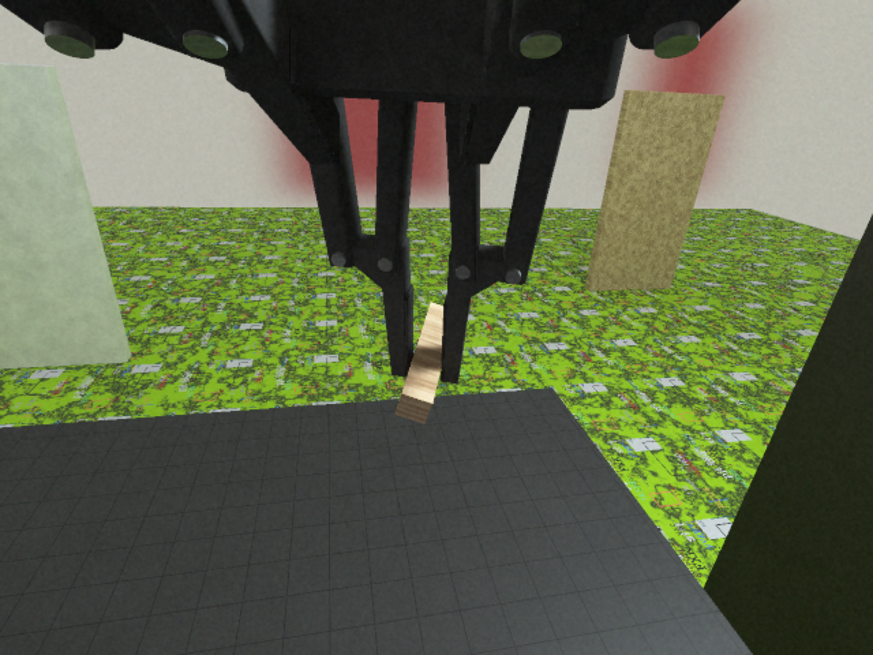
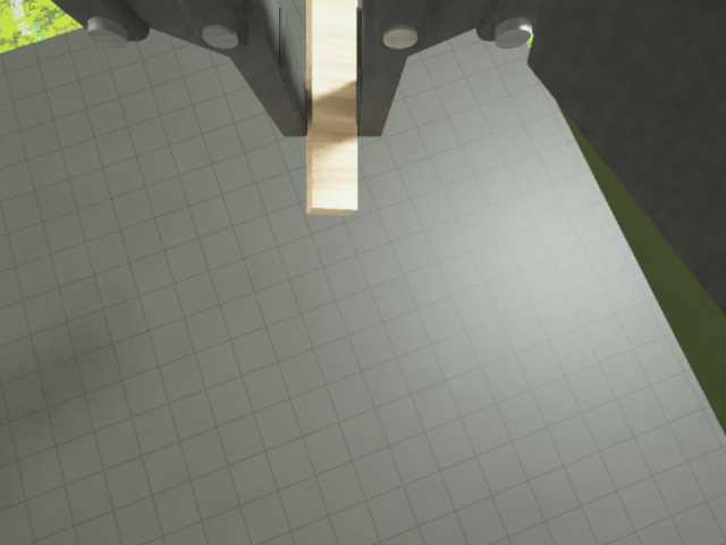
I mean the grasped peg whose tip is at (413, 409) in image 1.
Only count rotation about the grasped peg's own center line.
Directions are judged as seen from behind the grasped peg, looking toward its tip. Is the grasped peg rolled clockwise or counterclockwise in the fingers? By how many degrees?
Counterclockwise, 15°

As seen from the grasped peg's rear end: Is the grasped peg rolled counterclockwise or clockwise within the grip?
Counterclockwise

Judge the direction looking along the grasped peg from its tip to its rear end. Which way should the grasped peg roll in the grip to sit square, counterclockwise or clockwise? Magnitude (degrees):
Counterclockwise, 15°

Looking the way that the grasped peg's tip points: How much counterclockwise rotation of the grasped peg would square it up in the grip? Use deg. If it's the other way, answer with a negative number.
-15
